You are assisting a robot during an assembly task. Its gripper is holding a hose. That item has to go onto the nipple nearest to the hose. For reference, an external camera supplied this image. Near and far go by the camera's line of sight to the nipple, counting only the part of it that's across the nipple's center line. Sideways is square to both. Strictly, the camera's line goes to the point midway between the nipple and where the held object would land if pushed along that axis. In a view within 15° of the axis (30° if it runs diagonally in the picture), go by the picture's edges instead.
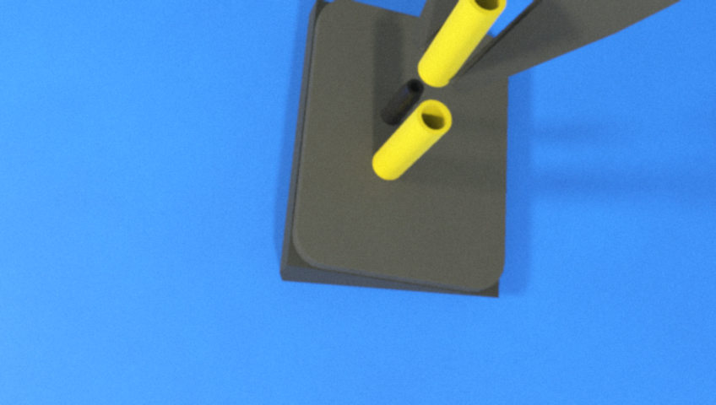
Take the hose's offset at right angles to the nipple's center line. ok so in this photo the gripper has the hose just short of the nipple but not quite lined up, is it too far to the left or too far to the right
too far to the right
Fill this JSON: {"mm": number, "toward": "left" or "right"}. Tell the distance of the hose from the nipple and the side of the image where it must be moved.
{"mm": 1, "toward": "left"}
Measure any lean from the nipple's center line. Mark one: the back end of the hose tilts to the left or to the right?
left
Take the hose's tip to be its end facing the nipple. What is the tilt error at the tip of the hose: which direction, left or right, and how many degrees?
Right, 3°
